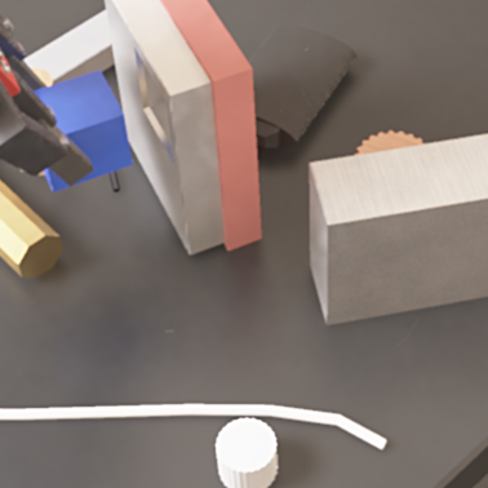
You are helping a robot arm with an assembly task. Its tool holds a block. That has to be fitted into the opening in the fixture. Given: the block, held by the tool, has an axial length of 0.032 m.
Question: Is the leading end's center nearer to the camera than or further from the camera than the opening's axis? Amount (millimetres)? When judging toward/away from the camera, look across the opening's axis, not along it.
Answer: Hard to tell from this view: somewhere between 7 mm nearer and 5 mm further. A closer look or another angle would help.

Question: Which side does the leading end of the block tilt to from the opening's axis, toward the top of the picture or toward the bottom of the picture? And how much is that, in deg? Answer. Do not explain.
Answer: 0°

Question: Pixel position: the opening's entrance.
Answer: (154, 105)

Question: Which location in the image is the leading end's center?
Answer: (116, 117)

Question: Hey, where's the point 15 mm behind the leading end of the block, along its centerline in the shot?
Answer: (79, 129)

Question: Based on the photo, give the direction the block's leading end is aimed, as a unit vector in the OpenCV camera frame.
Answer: [0.90, -0.32, 0.28]

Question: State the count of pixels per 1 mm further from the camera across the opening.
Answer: 0.5

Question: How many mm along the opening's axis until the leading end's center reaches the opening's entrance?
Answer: 15 mm

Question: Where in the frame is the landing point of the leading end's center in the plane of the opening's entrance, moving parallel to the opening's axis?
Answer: (154, 105)
